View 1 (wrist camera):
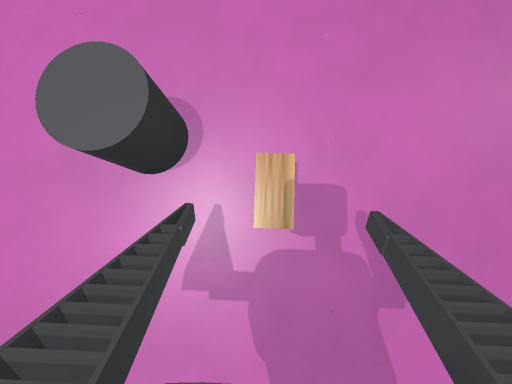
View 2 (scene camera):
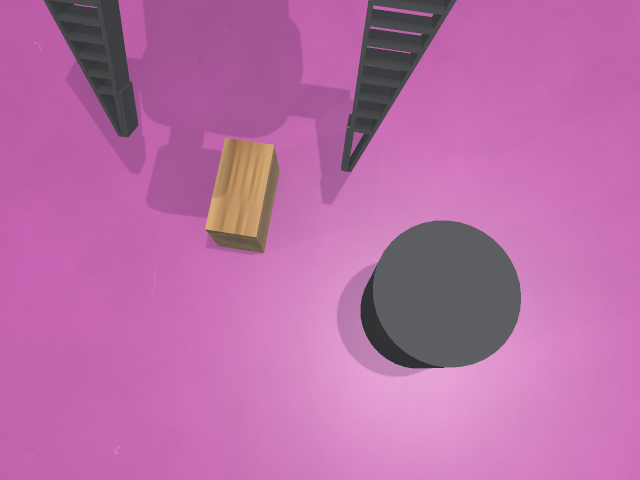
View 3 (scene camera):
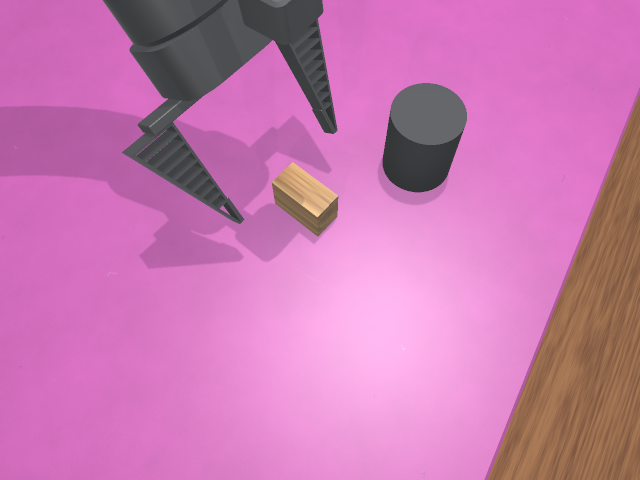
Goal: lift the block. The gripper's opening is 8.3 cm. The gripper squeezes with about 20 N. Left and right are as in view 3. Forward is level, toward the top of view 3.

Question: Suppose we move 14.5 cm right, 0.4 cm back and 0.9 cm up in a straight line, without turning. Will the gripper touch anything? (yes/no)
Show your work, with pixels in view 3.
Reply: Path of the gripper's tip: (286, 174) to (520, 170)
Height above the table: 3.6 cm to 4.5 cm
After 3.3 cm, a finger hits the plastic cylinder at (387, 129).
Answer: yes
